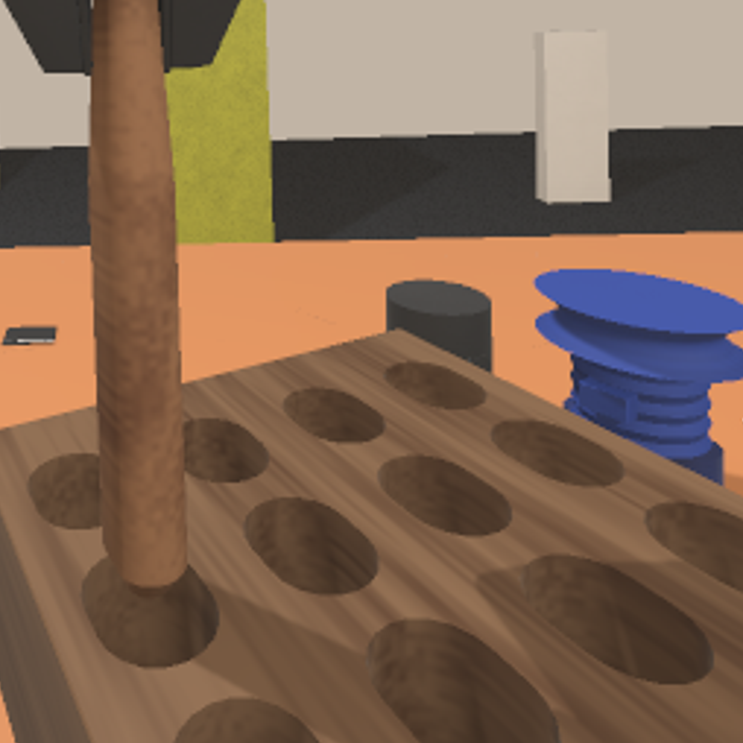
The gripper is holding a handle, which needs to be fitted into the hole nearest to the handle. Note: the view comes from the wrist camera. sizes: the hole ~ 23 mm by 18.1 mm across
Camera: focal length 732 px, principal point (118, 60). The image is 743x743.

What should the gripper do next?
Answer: It's lined up and straight, so guide it straight in.
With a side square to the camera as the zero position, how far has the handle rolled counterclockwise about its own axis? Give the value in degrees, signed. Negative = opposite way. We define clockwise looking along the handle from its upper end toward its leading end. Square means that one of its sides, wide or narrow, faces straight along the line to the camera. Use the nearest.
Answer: 23
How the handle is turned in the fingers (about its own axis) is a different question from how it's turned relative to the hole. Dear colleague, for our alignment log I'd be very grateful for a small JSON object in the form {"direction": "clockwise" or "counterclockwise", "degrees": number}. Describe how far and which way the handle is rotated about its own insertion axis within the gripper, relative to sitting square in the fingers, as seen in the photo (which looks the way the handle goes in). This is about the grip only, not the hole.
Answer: {"direction": "counterclockwise", "degrees": 23}
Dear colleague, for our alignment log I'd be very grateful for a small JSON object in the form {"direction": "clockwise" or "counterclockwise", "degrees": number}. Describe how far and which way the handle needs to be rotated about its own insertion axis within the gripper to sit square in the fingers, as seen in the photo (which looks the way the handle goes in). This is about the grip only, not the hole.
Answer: {"direction": "clockwise", "degrees": 23}
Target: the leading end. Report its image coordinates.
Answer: (145, 574)
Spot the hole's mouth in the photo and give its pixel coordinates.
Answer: (148, 601)
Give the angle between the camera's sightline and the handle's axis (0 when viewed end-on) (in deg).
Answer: 53°
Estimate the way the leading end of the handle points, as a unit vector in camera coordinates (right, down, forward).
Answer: [0.04, 1.00, 0.04]
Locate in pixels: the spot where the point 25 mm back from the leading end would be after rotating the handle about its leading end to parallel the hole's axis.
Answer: (138, 410)
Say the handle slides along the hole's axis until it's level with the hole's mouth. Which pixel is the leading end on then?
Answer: (145, 590)
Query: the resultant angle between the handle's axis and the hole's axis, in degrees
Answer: 0°
